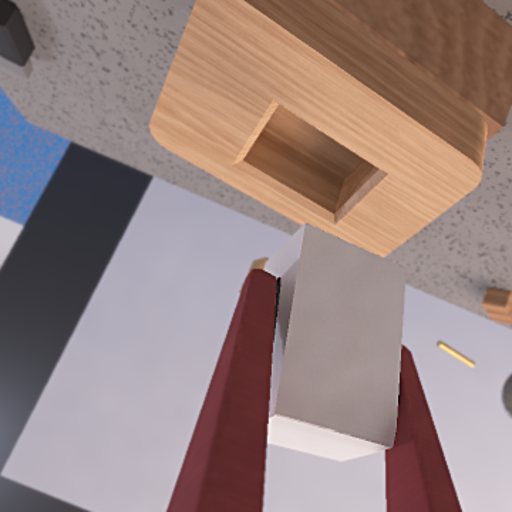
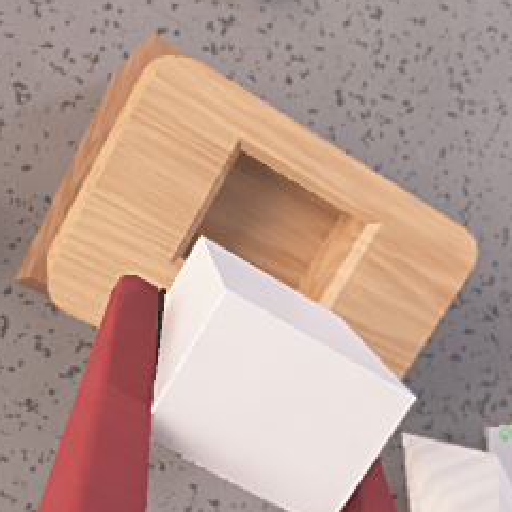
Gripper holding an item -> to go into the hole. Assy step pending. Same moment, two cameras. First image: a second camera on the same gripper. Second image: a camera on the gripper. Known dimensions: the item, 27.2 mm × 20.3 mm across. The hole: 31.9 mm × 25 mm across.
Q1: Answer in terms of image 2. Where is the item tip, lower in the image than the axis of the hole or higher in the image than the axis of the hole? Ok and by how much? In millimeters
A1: lower, 6 mm
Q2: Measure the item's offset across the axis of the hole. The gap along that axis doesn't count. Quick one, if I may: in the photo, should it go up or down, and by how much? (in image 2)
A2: Up, 6 mm
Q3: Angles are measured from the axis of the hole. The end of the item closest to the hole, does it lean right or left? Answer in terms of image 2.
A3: It leans right.
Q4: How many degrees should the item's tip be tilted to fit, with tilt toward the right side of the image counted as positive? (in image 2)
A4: -6°
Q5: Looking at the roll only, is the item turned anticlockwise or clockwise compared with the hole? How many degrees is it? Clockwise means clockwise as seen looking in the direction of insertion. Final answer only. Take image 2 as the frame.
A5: clockwise, 1°
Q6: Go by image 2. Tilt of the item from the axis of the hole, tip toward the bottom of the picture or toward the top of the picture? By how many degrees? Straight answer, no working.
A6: down, 4°
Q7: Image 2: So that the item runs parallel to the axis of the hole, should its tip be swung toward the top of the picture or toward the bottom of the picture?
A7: up
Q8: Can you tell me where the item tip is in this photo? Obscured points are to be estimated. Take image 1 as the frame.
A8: [334, 264]
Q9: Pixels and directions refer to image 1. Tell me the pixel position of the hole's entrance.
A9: [307, 169]
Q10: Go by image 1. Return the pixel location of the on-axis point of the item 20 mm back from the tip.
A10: [325, 339]
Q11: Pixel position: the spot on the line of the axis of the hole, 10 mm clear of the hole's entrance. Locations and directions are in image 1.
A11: [298, 195]
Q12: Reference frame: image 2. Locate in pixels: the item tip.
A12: [240, 328]
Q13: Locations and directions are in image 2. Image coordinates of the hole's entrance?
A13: [277, 243]
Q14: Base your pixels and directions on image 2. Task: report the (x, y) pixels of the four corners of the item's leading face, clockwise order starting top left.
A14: [201, 235], [339, 316], [276, 414], [139, 340]
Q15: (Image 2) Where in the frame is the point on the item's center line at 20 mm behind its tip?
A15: [254, 362]
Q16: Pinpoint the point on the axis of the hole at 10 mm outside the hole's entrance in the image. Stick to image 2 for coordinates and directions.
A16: [290, 254]
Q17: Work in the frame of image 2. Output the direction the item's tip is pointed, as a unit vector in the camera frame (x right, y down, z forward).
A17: [-0.11, -0.29, 0.95]
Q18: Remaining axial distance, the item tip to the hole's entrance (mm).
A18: 35 mm
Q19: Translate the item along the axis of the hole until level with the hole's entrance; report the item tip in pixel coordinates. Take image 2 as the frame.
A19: [203, 275]
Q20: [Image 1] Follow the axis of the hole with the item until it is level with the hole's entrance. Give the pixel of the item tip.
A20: [363, 162]
